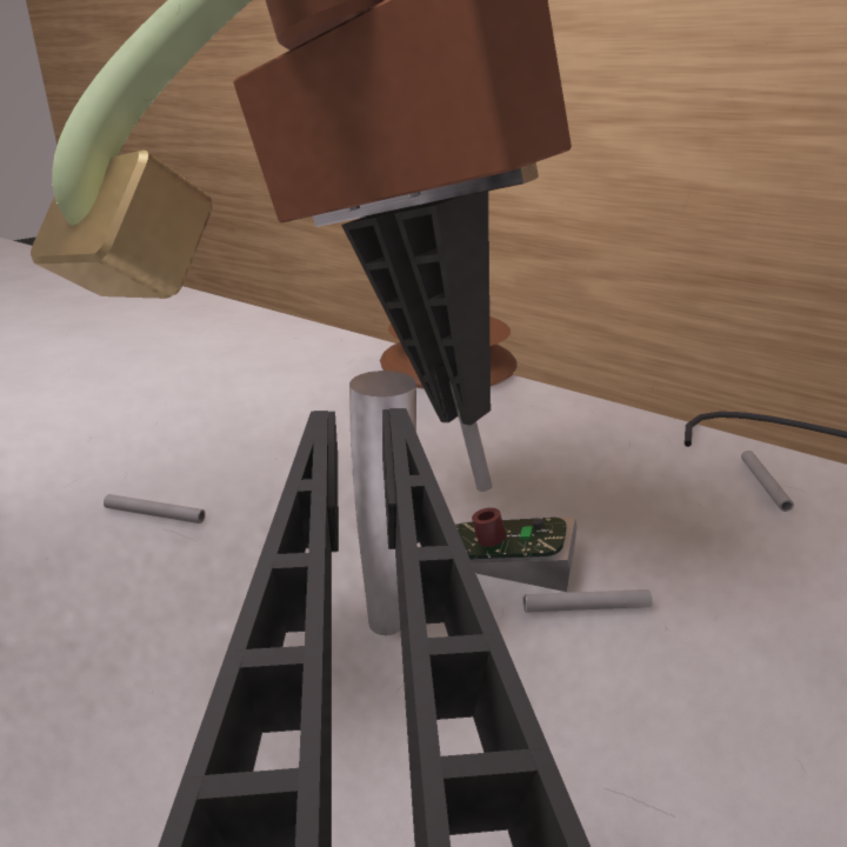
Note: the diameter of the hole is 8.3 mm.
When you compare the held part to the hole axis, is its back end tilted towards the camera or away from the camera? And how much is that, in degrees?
0 degrees

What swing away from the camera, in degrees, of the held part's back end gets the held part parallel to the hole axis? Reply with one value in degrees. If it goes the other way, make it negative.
0

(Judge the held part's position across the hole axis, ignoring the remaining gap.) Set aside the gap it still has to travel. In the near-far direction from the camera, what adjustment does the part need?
Move it nearer the camera.

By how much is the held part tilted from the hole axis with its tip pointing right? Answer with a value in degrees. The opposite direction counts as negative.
0

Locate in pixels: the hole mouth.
(486, 515)

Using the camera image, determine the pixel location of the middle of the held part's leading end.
(484, 487)

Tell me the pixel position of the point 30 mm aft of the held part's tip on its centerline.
(470, 431)

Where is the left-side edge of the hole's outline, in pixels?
(477, 517)

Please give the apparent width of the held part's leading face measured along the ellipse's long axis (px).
16 px

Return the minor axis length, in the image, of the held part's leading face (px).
7 px

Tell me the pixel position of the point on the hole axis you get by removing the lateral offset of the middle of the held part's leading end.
(480, 492)

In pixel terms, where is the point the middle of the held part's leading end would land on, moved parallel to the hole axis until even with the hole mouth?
(490, 510)
